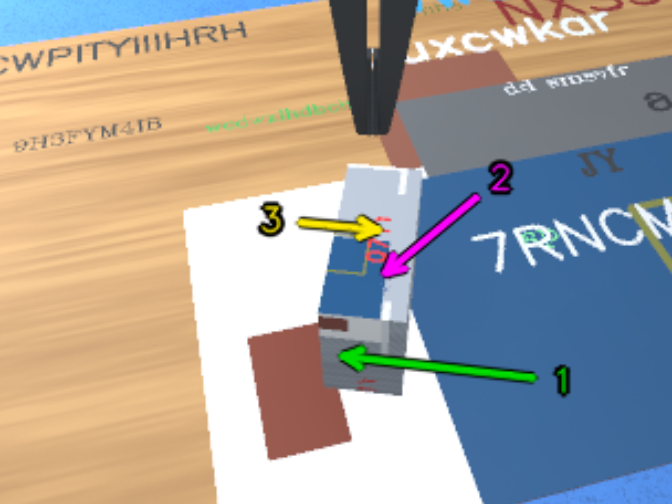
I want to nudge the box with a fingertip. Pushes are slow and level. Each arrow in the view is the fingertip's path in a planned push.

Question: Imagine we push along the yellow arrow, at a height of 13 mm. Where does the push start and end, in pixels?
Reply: From [300, 222] to [377, 229]

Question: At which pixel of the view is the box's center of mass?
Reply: [374, 276]

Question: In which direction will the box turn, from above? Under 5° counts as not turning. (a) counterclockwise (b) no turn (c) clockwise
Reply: c
